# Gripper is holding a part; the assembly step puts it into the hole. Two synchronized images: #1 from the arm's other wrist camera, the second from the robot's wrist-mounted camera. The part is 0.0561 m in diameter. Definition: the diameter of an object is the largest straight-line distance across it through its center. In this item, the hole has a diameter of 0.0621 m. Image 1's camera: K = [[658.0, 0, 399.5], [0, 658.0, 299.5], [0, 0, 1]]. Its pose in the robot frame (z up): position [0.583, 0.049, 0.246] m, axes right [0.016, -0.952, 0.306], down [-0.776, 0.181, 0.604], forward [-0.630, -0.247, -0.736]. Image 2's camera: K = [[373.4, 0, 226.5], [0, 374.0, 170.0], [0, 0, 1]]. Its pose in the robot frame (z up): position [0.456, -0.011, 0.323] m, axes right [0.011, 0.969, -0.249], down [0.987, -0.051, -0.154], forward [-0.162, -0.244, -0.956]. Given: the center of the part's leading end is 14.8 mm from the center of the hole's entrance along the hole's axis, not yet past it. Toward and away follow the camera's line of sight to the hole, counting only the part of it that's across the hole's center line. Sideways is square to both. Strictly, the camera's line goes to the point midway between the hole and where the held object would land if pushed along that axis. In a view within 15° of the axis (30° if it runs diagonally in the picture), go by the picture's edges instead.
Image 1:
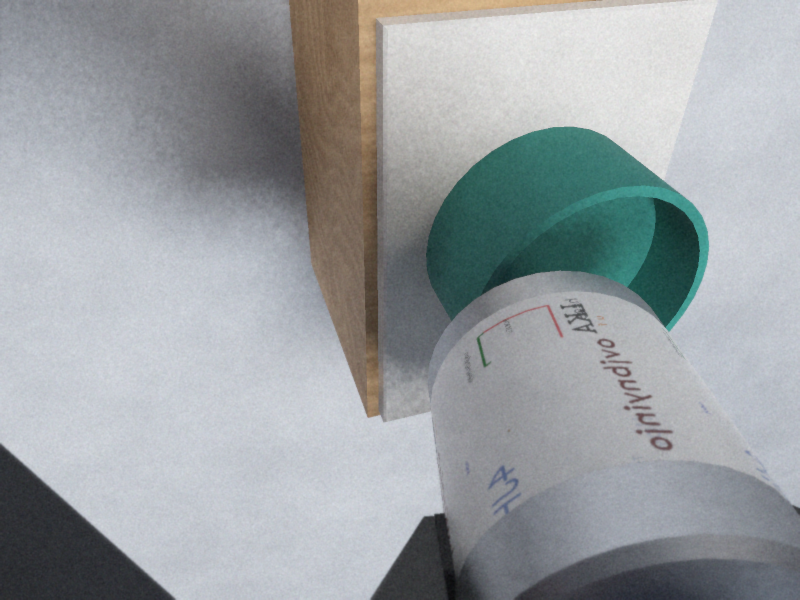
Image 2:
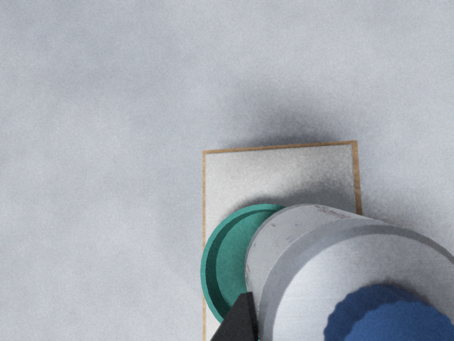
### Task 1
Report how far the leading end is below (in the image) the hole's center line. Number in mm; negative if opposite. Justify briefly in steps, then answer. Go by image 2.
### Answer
Leading end at [307, 267], hole at [266, 273]
Gap along the axis ≈ 14.8 mm
Pushed straight in, it lands at [309, 264]
Its miss has a component of 10.1 px toward the top of the picture
Scale that way ≈ 2.14 px/mm
Offset = 10.1 / 2.14 = 4.7 mm
Answer: -4.7
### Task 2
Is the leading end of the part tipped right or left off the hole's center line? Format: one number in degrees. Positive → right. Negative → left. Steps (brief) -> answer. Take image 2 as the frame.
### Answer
Leading end at [307, 267]
50 mm back along its center line: [347, 308]
If it were straight, that would be at [300, 282]
The difference has a component of 45.1 px right
At about 3.37 px/mm, that's 45.1 / 3.37 = 13.4 mm
Its back end leans asin(13.4 / 50) = 16° that way, so its leading end points left
Answer: -16
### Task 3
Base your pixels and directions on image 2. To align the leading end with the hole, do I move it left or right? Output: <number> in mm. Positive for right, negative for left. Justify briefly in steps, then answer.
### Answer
Leading end at [307, 267], hole at [266, 273]
Gap along the axis ≈ 14.8 mm
Pushed straight in, it lands at [309, 264]
Its miss has a component of 43.1 px right
Scale that way ≈ 2.1 px/mm
Offset = 43.1 / 2.1 = 20.5 mm
Answer: -20.5
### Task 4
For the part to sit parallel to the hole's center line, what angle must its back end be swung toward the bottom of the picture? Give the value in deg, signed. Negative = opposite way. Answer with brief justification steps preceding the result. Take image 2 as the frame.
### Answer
Leading end at [307, 267]
50 mm back along its center line: [347, 308]
If it were straight, that would be at [300, 282]
The difference has a component of 25.0 px toward the bottom of the picture
At about 3.41 px/mm, that's 25.0 / 3.41 = 7.3 mm
Its back end leans asin(7.3 / 50) = 8° that way, so its leading end points toward the top of the picture
Answer: -8
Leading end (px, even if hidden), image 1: [544, 371]
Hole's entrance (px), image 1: [592, 303]
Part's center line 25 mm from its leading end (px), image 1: [572, 444]
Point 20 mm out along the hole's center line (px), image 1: [636, 354]
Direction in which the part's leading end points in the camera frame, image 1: [-0.04, -0.51, 0.86]
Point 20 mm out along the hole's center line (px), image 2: [259, 278]
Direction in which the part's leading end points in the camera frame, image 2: [-0.02, 0.01, 1.00]
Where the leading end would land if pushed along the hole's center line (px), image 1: [517, 331]
